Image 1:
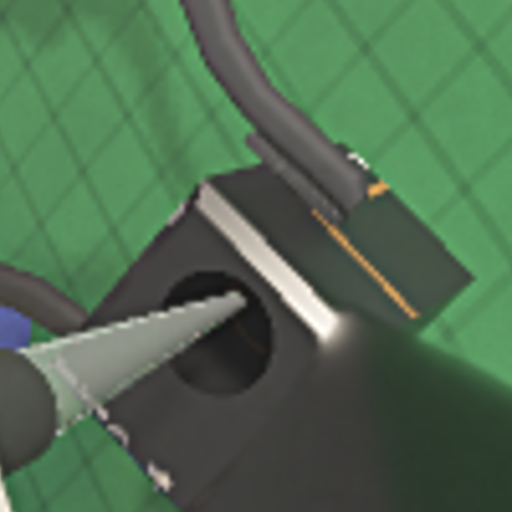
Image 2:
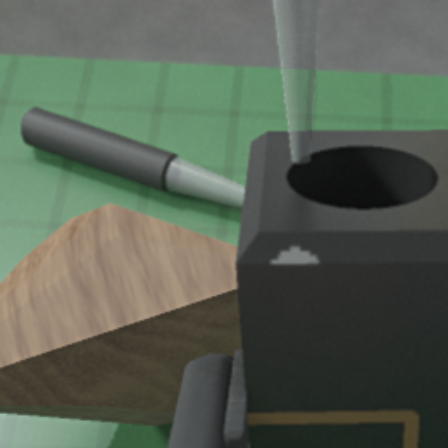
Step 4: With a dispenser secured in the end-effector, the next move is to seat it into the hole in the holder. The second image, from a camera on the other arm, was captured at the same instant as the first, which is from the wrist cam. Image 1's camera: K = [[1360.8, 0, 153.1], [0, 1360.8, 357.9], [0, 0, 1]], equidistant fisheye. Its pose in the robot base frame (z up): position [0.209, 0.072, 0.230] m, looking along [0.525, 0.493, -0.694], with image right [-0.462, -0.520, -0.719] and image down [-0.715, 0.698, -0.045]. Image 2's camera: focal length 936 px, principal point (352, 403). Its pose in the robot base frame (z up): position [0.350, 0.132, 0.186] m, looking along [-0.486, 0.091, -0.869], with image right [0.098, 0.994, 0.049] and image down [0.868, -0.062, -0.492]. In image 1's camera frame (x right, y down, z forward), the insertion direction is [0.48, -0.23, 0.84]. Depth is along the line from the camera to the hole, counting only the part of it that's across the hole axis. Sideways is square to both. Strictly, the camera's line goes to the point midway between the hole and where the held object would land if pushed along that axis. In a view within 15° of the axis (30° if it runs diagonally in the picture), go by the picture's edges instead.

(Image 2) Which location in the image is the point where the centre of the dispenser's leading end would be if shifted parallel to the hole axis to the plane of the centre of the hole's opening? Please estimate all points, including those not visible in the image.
(301, 177)

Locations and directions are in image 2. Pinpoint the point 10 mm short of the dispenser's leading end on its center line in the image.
(298, 50)

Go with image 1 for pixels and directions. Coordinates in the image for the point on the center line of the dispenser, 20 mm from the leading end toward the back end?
(147, 342)

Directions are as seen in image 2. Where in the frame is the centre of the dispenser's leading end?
(301, 159)

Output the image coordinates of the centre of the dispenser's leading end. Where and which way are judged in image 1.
(236, 301)

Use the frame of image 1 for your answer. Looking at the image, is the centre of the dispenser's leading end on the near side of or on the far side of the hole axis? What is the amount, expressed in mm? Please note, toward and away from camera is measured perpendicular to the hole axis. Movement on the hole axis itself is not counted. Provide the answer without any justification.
5 mm to the near side

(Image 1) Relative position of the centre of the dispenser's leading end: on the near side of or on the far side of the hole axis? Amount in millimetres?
5 mm to the near side

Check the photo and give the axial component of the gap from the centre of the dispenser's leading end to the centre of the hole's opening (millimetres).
2

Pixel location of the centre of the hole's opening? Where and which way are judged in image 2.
(362, 175)

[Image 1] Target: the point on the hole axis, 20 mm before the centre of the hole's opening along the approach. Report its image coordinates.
(125, 377)

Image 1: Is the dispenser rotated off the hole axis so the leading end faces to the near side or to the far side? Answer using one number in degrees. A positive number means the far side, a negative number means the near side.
0

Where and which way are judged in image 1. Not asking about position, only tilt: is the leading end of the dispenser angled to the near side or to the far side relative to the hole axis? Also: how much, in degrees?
0°

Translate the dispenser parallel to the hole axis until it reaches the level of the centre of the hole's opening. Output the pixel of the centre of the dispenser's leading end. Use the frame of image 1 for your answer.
(243, 297)

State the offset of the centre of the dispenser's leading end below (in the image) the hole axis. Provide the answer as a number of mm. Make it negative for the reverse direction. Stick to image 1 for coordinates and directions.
-2

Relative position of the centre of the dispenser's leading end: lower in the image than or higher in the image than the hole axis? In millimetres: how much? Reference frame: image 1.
2 mm higher

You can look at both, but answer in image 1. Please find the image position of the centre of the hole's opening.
(214, 333)

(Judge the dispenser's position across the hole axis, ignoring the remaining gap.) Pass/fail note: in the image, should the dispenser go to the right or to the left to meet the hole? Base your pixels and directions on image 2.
To the right

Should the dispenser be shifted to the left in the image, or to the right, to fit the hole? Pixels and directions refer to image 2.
It should be shifted to the right.
